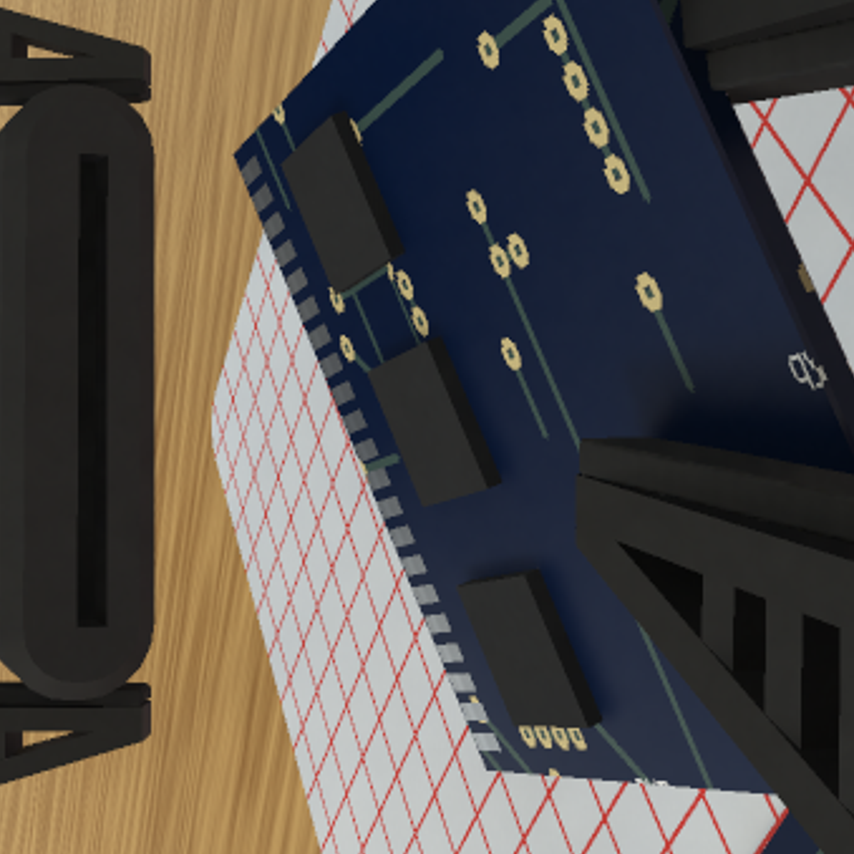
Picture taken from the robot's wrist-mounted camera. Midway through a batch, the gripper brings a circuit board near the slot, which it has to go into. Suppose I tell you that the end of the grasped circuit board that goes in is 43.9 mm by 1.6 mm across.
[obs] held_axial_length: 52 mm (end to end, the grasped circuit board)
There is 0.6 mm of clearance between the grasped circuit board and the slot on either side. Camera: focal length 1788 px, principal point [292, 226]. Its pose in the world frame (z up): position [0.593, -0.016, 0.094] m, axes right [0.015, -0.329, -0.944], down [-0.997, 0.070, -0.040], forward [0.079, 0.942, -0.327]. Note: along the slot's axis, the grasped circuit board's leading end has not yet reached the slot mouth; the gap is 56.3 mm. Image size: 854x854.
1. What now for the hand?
Tilt the circuit board's back end 9° toward the bottom of the picture, pivoting on its leading end. Roll it 20° clockwise, as seen from its back end. Move the circuit board 7.9 mm to the left and 5.0 mm toward the top of the picture. Then slide it straight in.
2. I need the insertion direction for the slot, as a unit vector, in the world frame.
[-0.03, 1.00, -0.04]
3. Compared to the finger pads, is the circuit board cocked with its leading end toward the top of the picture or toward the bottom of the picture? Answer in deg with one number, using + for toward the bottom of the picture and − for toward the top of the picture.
13
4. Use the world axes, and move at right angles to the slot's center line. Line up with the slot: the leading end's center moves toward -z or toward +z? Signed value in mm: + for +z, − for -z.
7.9
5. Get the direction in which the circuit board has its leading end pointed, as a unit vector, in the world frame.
[-0.18, 0.98, -0.03]
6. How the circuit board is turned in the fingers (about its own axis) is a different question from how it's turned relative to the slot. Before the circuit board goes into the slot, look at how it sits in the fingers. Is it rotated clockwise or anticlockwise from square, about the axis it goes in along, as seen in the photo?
It's rotated anticlockwise from square.
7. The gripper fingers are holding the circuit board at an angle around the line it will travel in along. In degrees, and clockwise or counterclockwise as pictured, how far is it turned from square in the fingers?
20 degrees, counterclockwise
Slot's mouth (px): [92, 387]
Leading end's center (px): [366, 451]
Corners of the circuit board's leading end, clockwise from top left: [233, 159], [254, 152], [504, 755], [483, 766]
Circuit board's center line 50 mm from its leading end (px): [772, 291]
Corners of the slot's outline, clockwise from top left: [79, 153], [107, 154], [106, 626], [76, 627]
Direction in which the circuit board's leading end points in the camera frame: [-0.29, 0.25, 0.92]
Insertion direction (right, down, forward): [-0.29, 0.10, 0.95]
